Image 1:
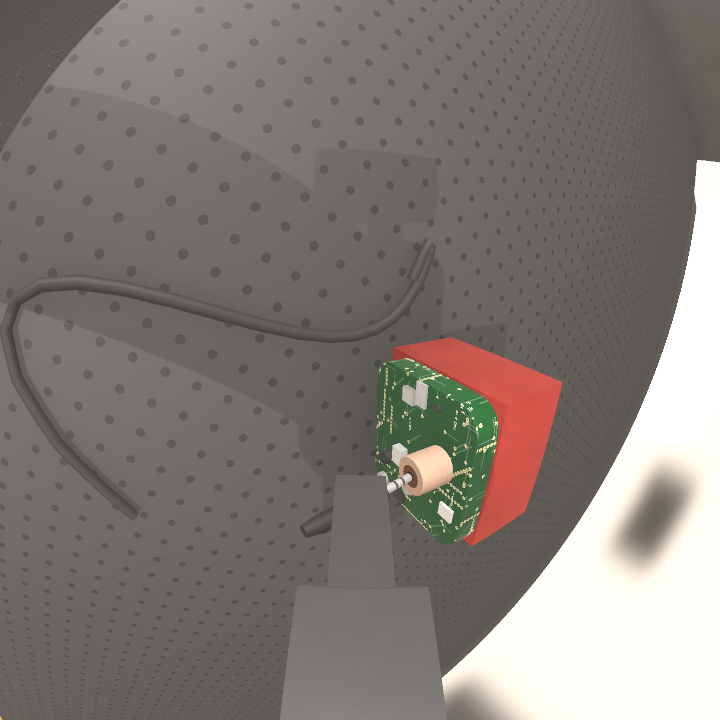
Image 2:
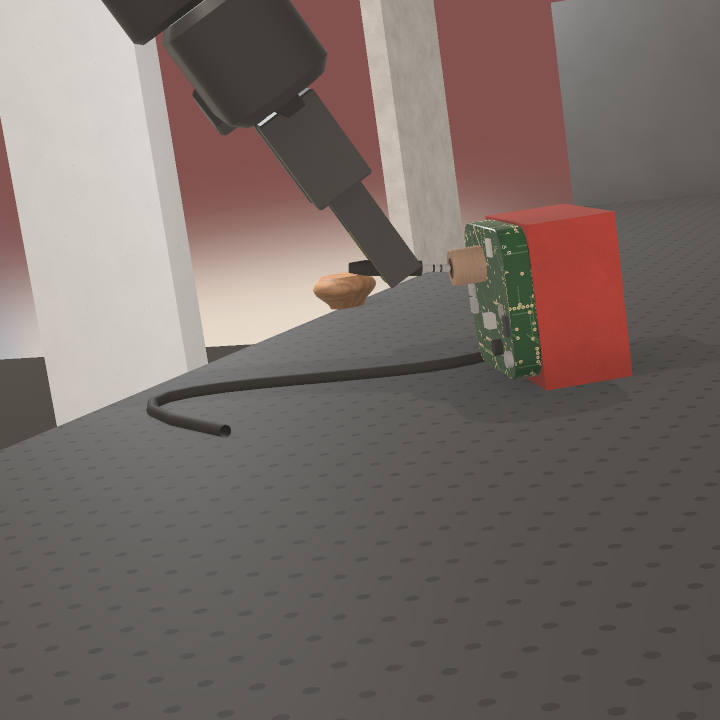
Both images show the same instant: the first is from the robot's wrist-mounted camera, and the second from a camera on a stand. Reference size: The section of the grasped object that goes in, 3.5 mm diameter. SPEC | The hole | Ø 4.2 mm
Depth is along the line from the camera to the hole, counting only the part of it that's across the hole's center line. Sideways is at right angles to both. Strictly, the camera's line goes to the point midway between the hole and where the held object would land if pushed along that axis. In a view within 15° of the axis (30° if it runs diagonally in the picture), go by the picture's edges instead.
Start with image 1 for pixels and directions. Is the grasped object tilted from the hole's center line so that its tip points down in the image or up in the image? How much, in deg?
Up, 7°
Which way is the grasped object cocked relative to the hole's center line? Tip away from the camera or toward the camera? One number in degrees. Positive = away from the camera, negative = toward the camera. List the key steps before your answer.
Tip at (409, 476)
30 mm back along its center line: (348, 509)
If it were straight, that would be at (341, 502)
The difference has a component of 2.8 px toward the camera
At about 0.87 px/mm, that's 2.8 / 0.87 = 3.2 mm
Its rear end leans asin(3.2 / 30) = 6° that way, so its tip points away from the camera
=> 6
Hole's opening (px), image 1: (410, 476)
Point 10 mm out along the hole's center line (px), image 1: (389, 484)
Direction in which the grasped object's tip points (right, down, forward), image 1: [0.79, -0.21, 0.57]
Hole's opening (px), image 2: (451, 268)
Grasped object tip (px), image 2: (450, 268)
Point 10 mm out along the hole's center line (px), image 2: (430, 271)
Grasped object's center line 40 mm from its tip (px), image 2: (366, 267)
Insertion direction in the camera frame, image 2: [0.98, -0.16, 0.13]
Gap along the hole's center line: 0.3 mm
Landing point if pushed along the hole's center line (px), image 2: (451, 268)
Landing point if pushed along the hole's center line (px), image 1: (410, 476)
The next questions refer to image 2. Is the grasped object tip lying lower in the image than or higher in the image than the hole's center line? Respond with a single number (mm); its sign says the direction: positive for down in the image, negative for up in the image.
-0.1
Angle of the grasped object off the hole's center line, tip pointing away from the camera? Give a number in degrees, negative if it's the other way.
1
